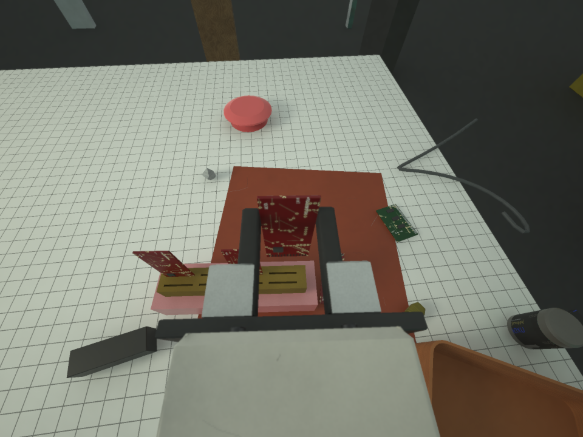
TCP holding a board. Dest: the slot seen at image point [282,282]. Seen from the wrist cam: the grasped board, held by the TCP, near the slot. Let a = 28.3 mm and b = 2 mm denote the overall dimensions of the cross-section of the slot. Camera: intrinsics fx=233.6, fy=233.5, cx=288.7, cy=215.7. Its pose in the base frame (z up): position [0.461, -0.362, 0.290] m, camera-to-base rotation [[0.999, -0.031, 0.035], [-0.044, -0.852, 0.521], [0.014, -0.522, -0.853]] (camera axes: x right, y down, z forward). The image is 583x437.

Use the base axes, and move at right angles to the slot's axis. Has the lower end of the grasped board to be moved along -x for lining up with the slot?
Yes

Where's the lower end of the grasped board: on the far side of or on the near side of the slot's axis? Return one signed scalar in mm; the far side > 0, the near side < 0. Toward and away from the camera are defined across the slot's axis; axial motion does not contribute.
-5

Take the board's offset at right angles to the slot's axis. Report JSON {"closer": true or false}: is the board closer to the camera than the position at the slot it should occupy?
{"closer": true}

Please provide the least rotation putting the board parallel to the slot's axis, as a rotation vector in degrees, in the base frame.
[0, 0, 0]

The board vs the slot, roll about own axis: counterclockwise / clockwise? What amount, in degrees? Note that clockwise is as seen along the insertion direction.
0 degrees

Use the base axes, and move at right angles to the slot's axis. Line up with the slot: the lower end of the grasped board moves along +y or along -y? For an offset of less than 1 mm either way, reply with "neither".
+y

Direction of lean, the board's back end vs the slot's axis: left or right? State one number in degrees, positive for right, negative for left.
0

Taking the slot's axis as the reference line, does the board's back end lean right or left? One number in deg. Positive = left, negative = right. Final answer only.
0

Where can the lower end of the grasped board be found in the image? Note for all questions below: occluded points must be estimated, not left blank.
(287, 255)

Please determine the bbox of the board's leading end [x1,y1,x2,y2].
[266, 253, 308, 257]

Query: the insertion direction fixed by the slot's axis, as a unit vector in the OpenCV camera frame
[-0.01, 0.52, 0.85]

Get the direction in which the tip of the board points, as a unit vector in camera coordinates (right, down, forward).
[-0.02, 0.52, 0.85]

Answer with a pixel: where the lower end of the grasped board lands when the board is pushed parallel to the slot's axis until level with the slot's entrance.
(286, 287)
